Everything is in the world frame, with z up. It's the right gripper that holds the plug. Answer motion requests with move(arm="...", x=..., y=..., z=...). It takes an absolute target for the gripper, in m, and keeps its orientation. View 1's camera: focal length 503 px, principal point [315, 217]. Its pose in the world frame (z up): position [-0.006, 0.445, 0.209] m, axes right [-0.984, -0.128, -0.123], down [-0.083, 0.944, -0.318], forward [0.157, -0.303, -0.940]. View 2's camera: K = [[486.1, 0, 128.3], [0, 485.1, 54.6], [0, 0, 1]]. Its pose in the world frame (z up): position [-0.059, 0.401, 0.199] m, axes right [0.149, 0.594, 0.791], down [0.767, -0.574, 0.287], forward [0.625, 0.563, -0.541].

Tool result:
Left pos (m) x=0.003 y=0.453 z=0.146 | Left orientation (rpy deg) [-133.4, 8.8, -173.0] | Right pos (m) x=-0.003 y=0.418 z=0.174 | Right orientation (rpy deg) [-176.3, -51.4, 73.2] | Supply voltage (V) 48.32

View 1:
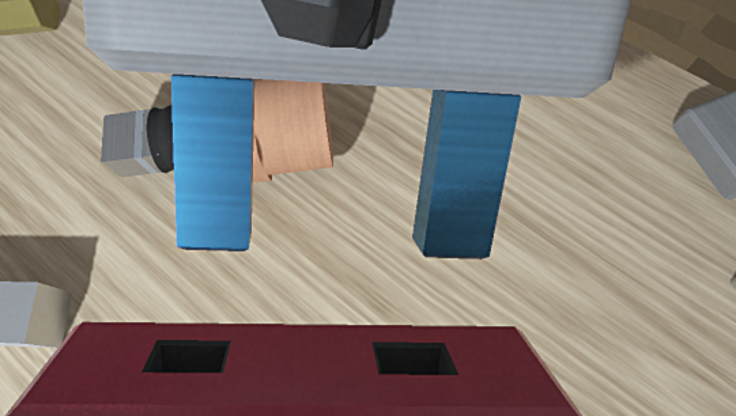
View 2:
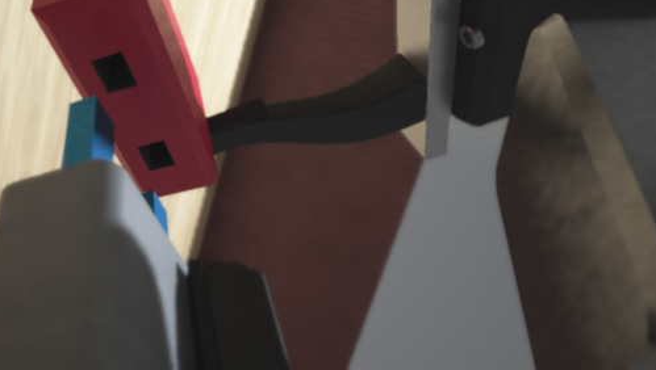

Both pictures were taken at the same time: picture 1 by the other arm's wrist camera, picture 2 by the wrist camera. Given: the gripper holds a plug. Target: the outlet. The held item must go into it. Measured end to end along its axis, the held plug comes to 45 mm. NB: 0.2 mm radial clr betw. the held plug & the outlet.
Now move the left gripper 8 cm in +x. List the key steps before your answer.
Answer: Now at x=0.003 y=0.453 z=0.146
Move by x=0.080 y=0.000 z=0.000
x: 0.003 + 0.080 = 0.083
y: 0.453 + 0.000 = 0.453
z: 0.146 + 0.000 = 0.146
So: move(arm="left", x=0.083, y=0.453, z=0.146)
